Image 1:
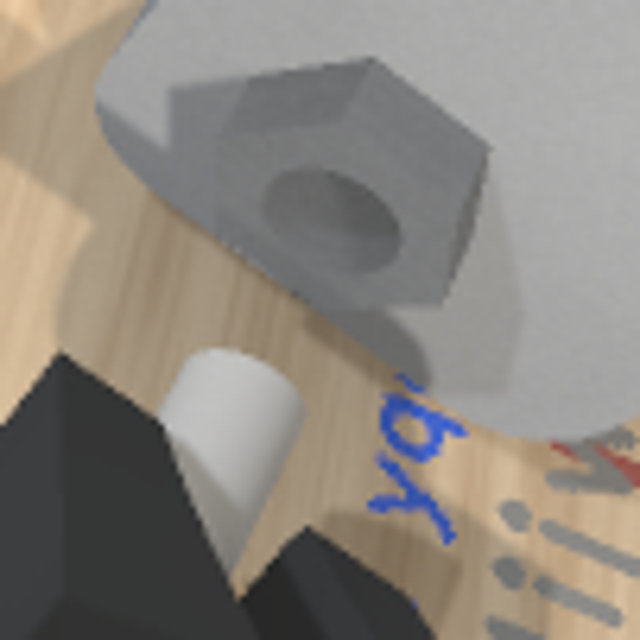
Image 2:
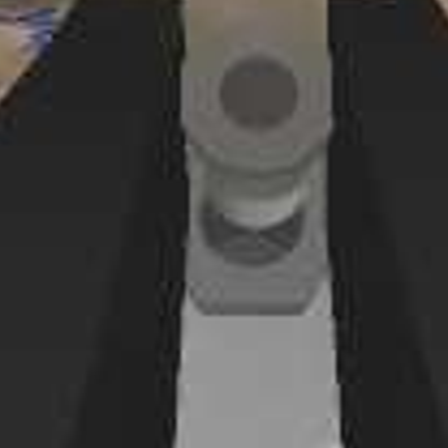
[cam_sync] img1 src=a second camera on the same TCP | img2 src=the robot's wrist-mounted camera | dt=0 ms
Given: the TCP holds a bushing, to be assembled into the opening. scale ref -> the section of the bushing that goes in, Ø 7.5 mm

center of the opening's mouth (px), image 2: [251, 216]

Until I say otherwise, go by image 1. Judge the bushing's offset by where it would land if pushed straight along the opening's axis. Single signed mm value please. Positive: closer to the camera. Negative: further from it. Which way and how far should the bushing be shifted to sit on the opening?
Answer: -0.7

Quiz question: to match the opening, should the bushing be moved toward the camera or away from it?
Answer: Away from it
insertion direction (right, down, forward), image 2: [0.03, 0.48, 0.88]
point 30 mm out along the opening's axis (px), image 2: [254, 107]

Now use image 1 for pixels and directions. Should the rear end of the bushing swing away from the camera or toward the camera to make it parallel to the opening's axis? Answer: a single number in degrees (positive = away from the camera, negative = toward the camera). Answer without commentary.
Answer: 0.0
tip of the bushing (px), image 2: [255, 179]
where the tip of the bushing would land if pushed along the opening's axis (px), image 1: [334, 215]
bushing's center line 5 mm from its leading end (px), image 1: [208, 462]
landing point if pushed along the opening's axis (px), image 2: [254, 224]
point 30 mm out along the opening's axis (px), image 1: [127, 621]
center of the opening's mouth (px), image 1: [330, 222]
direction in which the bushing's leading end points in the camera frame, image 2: [0.03, 0.48, 0.88]
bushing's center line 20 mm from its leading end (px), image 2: [258, 95]
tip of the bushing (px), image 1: [243, 394]
